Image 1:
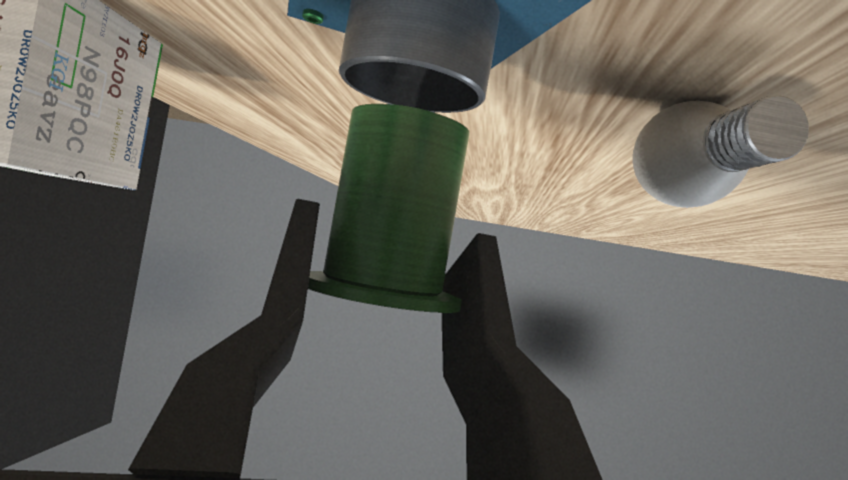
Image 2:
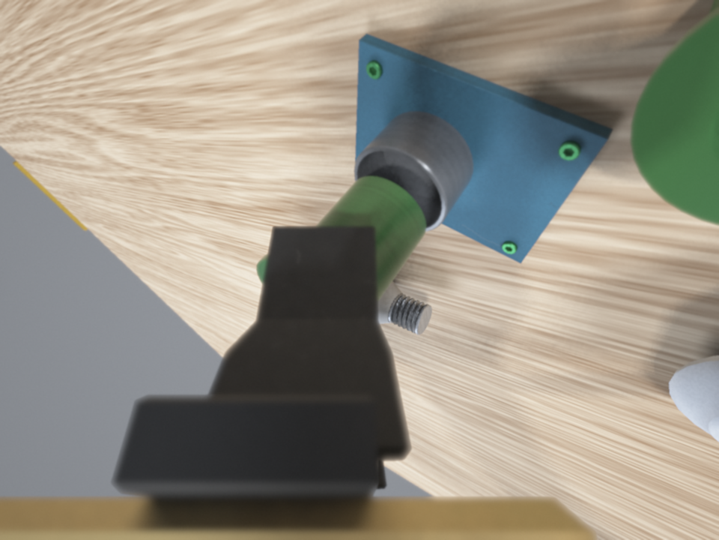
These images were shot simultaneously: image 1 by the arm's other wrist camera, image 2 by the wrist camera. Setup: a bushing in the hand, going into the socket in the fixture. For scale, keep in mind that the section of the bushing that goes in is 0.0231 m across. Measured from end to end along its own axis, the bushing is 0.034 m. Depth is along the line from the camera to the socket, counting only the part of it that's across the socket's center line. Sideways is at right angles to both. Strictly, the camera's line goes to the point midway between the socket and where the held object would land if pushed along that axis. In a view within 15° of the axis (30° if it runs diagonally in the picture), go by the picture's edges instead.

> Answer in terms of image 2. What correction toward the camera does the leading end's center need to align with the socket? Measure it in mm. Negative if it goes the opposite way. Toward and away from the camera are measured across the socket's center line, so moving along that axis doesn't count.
0

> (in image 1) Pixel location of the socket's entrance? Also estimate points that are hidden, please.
[411, 89]

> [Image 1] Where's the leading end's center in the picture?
[410, 123]

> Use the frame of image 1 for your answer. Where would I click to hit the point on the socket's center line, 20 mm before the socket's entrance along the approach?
[394, 190]

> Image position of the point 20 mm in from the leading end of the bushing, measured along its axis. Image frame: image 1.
[392, 225]

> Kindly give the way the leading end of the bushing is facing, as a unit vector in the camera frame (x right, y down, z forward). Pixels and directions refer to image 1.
[0.17, -0.98, 0.02]

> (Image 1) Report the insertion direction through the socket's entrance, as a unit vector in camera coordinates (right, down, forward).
[0.17, -0.98, 0.02]

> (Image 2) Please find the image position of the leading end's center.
[386, 212]

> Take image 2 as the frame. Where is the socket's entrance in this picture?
[397, 193]

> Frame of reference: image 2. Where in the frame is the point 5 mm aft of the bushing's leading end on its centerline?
[377, 224]

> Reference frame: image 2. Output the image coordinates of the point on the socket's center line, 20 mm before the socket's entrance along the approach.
[357, 243]

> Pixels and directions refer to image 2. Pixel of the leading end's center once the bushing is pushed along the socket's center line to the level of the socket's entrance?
[399, 196]

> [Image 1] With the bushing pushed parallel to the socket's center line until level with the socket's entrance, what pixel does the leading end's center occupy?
[416, 89]

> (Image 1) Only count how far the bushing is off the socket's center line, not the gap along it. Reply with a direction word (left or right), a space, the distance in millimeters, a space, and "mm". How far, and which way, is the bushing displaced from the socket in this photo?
right 1 mm

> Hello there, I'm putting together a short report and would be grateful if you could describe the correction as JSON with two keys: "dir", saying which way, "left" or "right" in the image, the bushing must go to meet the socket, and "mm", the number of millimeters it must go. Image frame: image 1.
{"dir": "left", "mm": 1}
